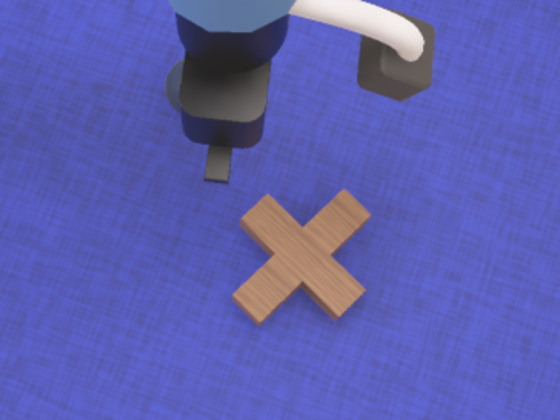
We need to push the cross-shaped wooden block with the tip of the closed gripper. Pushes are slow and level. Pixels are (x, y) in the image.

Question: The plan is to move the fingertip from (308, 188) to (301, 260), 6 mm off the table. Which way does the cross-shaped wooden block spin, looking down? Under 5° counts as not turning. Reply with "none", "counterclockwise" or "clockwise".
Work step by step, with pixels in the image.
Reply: In the image, it goes mostly down.
The center of mass is at (301, 257).
The push's line passes through the center of mass.
Pushing down, through the center of mass, slides it with almost no turn.
Answer: none
